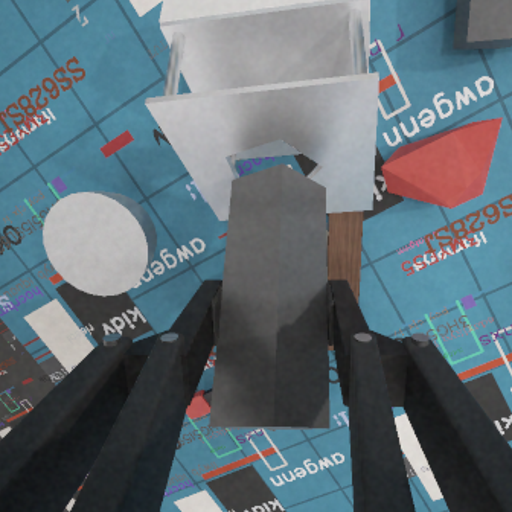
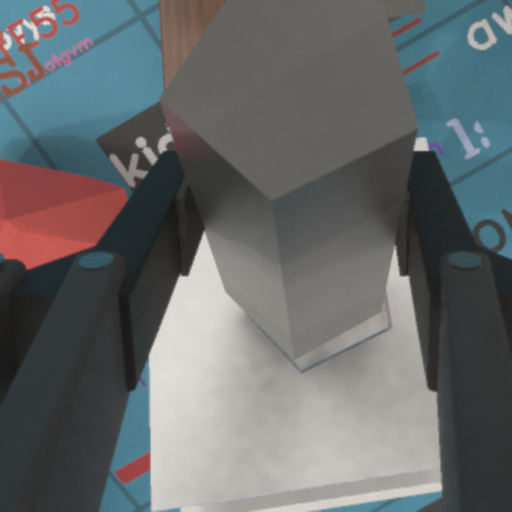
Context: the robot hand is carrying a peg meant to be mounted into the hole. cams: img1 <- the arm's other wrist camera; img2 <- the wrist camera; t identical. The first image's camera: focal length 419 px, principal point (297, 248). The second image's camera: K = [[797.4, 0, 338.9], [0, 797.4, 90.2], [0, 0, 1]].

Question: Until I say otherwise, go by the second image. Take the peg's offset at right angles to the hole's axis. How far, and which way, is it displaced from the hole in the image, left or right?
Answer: 2.5 mm left
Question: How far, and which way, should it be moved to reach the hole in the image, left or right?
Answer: 2.5 mm right
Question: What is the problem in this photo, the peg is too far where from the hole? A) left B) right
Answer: A
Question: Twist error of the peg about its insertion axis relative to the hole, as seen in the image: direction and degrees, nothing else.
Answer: counterclockwise 3.1°
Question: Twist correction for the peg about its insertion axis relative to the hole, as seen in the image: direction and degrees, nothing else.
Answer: clockwise 3.1°
